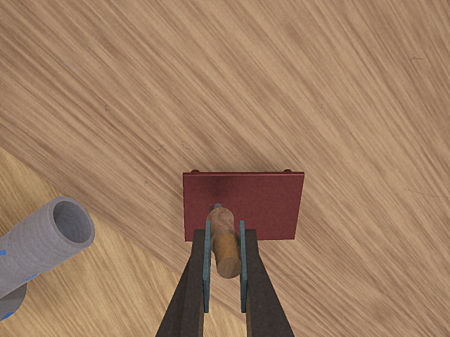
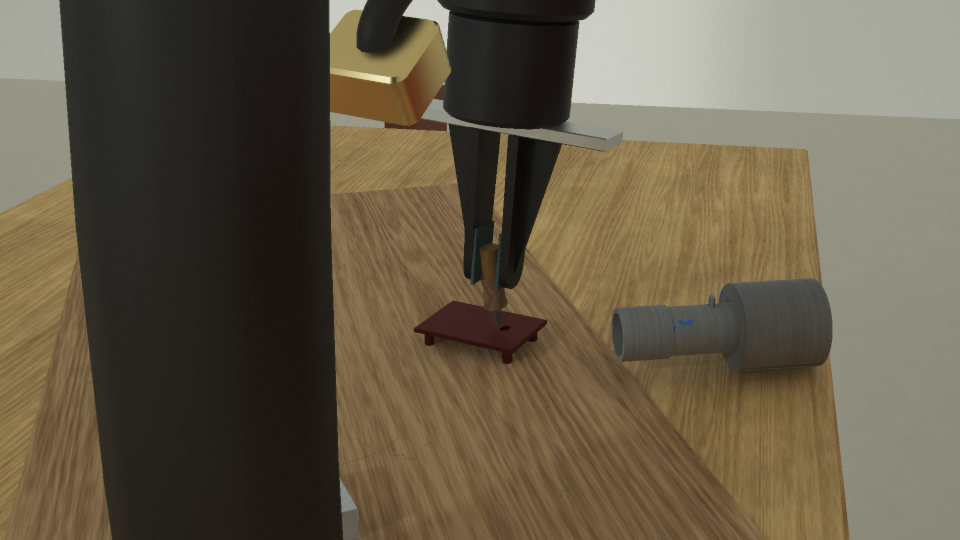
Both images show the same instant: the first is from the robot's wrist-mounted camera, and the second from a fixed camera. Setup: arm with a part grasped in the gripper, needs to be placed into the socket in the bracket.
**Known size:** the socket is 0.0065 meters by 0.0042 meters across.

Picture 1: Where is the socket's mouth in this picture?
x=213, y=210
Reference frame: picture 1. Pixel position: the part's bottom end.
x=217, y=208
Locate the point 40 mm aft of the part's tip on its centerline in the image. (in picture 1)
x=229, y=265
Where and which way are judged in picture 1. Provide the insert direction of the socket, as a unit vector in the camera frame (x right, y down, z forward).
[-0.06, -0.50, 0.87]
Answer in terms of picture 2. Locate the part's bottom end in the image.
x=497, y=323
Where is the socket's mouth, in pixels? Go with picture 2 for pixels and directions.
x=505, y=328
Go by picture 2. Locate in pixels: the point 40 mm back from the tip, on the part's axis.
x=489, y=250
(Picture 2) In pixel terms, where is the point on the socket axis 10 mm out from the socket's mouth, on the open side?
x=505, y=310
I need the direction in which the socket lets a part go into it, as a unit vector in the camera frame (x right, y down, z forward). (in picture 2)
[0.01, 0.93, 0.37]
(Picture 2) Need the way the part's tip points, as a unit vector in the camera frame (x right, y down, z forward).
[0.11, 0.91, 0.41]
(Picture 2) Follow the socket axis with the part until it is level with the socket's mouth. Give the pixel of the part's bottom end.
x=497, y=331
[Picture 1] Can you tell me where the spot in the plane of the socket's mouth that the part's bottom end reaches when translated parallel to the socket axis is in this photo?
x=217, y=202
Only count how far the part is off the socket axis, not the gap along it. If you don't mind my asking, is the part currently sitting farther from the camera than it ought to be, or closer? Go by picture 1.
closer
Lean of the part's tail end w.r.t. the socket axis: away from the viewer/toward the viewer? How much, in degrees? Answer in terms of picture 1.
toward, 5 deg
